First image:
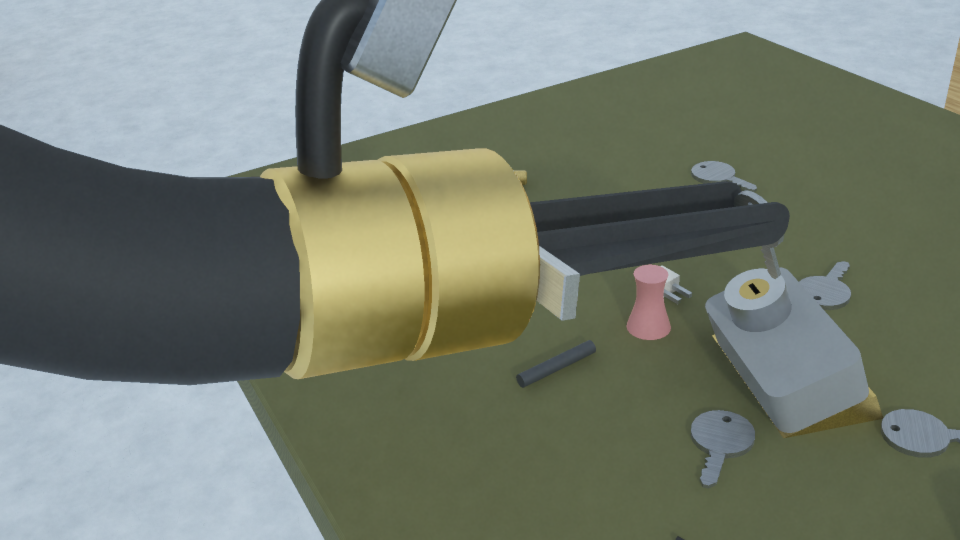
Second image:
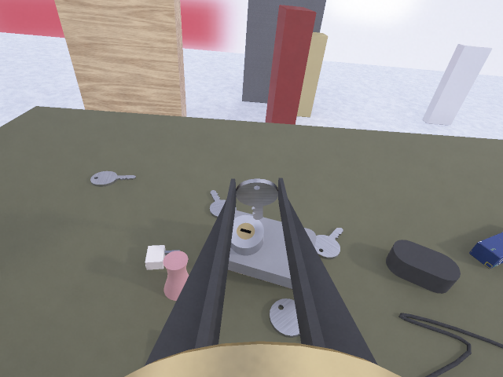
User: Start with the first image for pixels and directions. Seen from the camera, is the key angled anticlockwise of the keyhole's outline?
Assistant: Yes
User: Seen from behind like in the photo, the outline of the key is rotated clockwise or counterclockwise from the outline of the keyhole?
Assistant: counterclockwise
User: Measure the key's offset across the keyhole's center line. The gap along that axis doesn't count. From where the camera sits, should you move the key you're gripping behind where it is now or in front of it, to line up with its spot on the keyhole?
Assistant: Behind
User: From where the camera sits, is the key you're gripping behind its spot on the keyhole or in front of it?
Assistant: In front
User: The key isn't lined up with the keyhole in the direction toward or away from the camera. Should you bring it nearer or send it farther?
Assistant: Farther
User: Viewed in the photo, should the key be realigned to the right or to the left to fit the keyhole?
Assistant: Left
